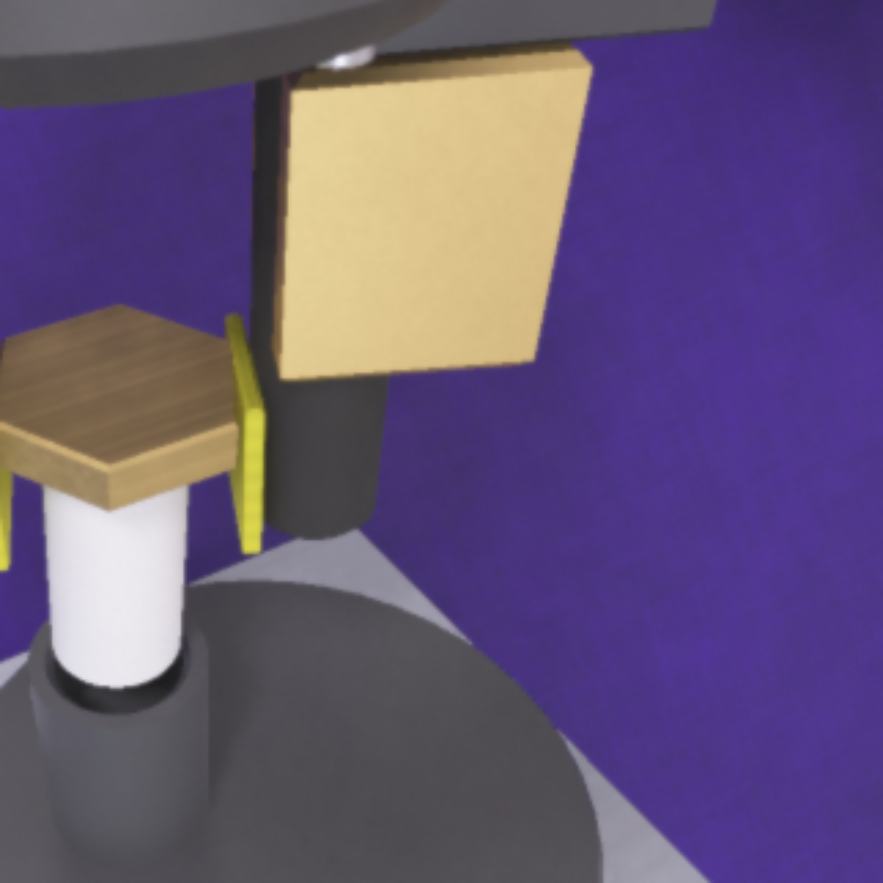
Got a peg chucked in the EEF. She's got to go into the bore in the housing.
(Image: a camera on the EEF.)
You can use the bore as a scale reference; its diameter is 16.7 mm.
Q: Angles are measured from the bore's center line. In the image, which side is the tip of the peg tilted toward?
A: Left
